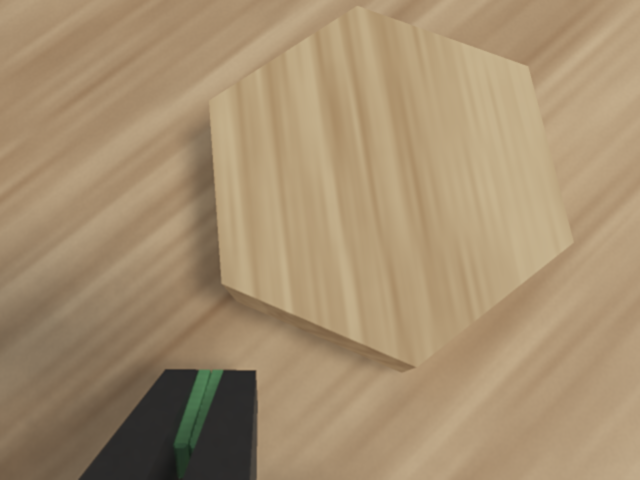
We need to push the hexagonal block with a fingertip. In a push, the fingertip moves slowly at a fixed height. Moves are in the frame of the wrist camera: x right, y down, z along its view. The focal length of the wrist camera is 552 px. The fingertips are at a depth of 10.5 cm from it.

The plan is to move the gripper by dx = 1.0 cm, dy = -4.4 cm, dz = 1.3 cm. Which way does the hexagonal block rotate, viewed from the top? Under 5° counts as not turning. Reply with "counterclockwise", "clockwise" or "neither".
clockwise

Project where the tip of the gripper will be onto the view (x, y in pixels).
(271, 162)

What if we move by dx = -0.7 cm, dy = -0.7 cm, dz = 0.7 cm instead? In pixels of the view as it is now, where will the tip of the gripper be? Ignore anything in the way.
(182, 341)

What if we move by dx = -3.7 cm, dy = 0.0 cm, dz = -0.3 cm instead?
(10, 387)

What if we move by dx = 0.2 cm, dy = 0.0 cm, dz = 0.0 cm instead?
(222, 383)
